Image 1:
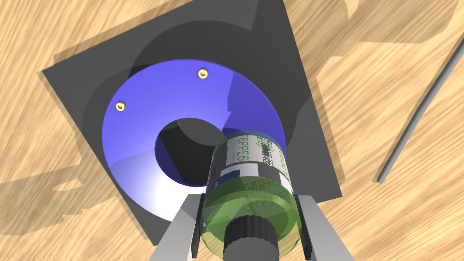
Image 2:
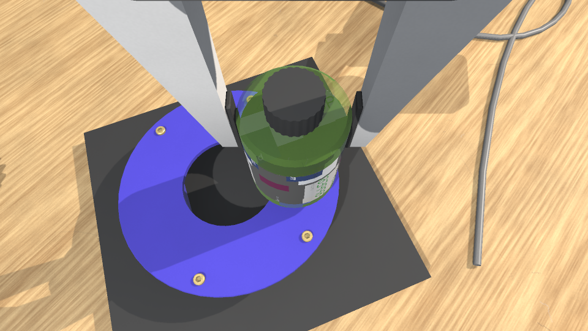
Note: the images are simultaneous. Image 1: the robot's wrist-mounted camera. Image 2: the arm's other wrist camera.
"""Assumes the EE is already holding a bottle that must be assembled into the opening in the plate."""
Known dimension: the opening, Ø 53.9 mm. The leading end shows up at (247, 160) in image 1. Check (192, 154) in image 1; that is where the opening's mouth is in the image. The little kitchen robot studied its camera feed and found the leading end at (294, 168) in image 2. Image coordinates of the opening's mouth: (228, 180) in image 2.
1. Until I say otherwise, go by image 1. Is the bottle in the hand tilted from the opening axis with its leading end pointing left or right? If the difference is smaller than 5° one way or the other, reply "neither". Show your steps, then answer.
Leading end at (247, 160)
50 mm back along its center line: (249, 216)
If it were straight, that would be at (245, 211)
The difference has a component of 5.9 px right
At about 2.08 px/mm, that's 5.9 / 2.08 = 2.8 mm
Its back end leans asin(2.8 / 50) = 3° that way, so its leading end points left
=> neither

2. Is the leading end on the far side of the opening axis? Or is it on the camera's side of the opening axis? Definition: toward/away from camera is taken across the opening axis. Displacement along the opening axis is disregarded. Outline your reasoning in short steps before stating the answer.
Image 1: leading end at (247, 160), opening at (192, 154)
Image 2: leading end at (294, 168), opening at (228, 180)
Let g be the gap along the axis, d the offset away from image 1's camera, and s the offset to the right in image 1
s ≈ 36.6 mm
In image 1 it looks -10.3 mm out along the axis: 0.51 g + 0.85 d - 0.16 s = -10.3
In image 2 it looks -10.9 mm out along the axis: 0.44 g - 0.64 d - 0.62 s = -10.9
Solving: g = 10.2 mm, d = -11.4 mm
=> Camera's side

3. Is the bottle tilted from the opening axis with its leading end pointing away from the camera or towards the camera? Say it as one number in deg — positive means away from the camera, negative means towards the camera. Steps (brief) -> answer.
If it were straight, the bottle would be seen about 29° from end-on
It's seen about 32° from end-on
Its back end leans 32 - 29 = 3° away from the camera, so its leading end points towards the camera
=> -3

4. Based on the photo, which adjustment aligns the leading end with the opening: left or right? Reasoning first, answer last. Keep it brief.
Leading end at (247, 160), opening at (192, 154)
Gap along the axis ≈ 10.3 mm
Pushed straight in, it lands at (248, 153)
Its miss has a component of 53.5 px right
Scale that way ≈ 1.46 px/mm
Offset = 53.5 / 1.46 = 36.6 mm
=> Left
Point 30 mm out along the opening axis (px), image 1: (182, 178)
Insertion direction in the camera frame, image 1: [0.08, -0.39, 0.92]
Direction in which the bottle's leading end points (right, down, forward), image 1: [0.03, -0.44, 0.90]
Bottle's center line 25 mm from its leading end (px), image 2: (294, 149)
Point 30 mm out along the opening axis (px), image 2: (216, 157)
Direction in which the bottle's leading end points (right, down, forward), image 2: [0.00, 0.37, 0.93]
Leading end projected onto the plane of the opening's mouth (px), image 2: (294, 175)
